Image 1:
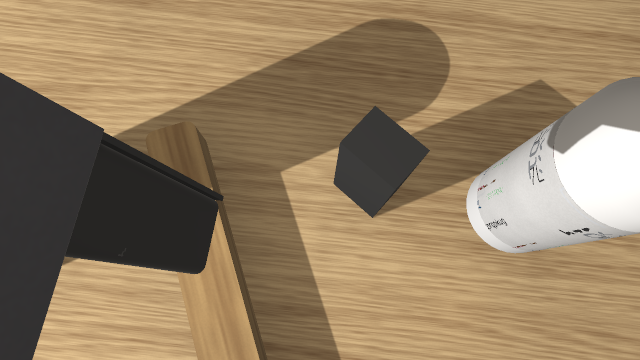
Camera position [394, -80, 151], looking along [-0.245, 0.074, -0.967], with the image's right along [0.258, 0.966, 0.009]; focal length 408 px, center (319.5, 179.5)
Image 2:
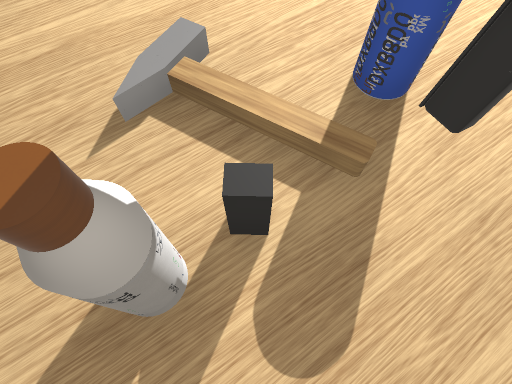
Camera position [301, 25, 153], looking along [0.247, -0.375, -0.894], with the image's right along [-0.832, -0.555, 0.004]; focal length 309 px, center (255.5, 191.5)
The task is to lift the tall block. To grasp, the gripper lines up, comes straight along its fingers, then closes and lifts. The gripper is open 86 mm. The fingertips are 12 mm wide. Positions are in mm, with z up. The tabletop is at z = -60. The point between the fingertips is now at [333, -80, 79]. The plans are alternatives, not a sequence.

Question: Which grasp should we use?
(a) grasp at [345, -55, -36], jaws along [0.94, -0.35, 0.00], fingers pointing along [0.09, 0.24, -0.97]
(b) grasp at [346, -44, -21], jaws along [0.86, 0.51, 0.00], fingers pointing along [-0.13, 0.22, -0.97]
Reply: (b)

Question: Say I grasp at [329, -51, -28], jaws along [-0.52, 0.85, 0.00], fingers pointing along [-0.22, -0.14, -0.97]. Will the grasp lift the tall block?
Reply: Yes.

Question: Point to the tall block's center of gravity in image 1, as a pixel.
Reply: [373, 169]

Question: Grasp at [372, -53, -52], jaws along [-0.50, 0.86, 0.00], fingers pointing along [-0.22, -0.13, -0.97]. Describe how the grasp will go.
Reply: A finger hits the bottle on the way in.

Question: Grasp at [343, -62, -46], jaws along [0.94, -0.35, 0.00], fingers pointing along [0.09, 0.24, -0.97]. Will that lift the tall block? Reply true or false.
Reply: false

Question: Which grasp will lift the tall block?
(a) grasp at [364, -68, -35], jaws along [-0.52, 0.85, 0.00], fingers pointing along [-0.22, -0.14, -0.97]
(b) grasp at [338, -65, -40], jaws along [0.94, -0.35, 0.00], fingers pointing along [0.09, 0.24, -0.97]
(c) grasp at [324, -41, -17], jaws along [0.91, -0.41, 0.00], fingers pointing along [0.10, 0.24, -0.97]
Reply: (a)

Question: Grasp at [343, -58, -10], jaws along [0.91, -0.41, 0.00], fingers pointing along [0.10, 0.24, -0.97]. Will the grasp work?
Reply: No.

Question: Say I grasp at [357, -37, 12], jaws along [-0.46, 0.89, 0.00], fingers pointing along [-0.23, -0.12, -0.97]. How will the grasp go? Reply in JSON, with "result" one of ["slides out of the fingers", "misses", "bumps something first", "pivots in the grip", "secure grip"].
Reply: {"result": "misses"}
